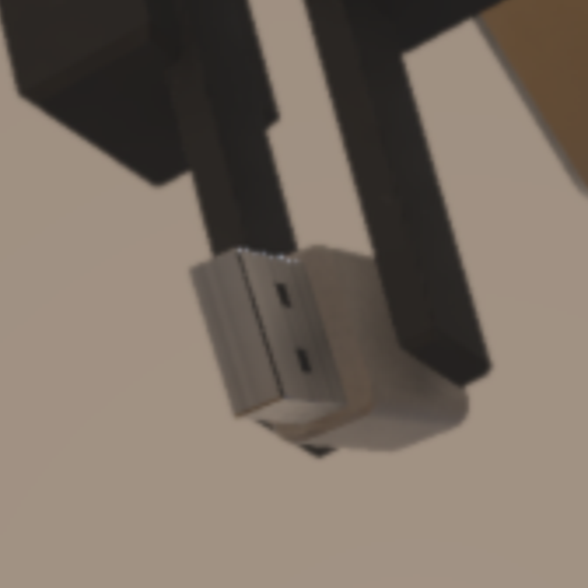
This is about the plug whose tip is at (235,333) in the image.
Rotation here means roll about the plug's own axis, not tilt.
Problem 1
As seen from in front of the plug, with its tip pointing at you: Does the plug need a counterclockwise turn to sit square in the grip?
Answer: yes
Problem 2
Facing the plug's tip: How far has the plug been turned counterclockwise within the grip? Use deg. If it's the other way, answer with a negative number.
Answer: -4.6
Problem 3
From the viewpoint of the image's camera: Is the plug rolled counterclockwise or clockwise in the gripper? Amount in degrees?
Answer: 4.6° clockwise
